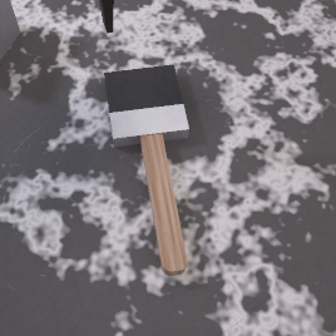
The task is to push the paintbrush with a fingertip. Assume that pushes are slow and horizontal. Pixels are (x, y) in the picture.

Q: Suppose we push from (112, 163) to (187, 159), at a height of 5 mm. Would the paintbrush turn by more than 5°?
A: Yes
